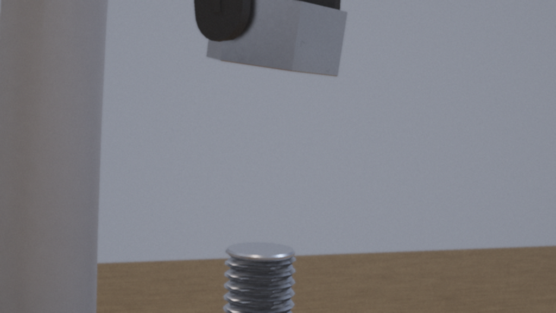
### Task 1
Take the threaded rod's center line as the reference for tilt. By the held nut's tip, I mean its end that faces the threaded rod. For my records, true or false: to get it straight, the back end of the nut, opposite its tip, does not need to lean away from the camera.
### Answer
False

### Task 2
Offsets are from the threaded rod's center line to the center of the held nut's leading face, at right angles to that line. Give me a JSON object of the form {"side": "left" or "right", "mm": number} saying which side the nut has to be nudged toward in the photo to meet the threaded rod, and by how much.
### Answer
{"side": "left", "mm": 1}

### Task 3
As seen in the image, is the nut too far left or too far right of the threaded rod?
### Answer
Too far right

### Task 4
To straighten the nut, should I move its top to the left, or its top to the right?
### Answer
Top to the left
